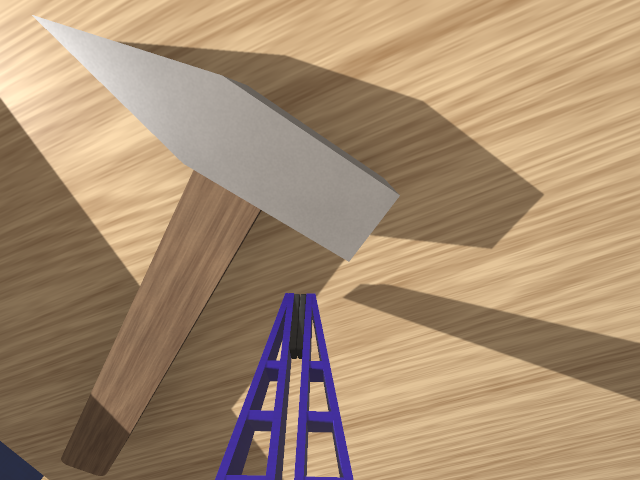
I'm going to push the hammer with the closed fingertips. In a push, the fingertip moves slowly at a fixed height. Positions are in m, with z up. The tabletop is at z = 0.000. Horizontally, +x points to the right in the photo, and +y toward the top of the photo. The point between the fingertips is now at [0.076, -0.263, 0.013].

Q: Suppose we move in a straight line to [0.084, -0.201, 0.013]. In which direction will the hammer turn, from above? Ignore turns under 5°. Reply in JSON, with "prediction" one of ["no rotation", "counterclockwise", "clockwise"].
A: {"prediction": "counterclockwise"}

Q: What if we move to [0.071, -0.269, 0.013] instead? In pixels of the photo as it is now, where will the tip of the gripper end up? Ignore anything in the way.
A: [290, 312]
